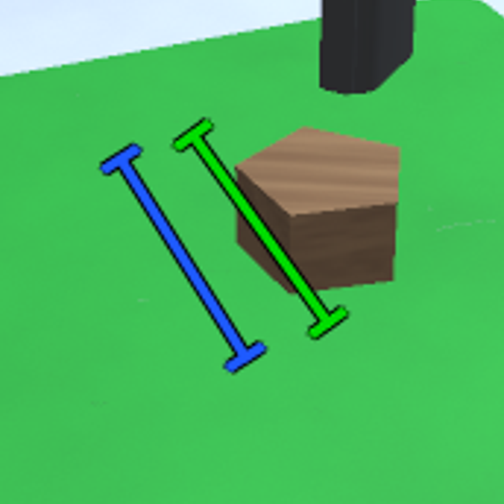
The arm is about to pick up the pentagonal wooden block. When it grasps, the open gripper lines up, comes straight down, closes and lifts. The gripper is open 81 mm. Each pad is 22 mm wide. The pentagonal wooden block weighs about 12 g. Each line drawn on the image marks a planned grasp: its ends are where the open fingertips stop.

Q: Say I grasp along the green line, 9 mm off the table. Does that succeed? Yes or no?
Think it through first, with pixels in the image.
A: Open fingertips: [192, 135] and [328, 322]
Way in: clear.
The fingers overlap it by 12 mm from their tips.
Width at the pads: 31 mm
Once gripped, the pads press on it about 20° from head-on.
Weight: about 12 g
Center of mass: [324, 209], 12 mm horizontally from the middle of where it's gripped
The pads can hold that.
Answer: Yes
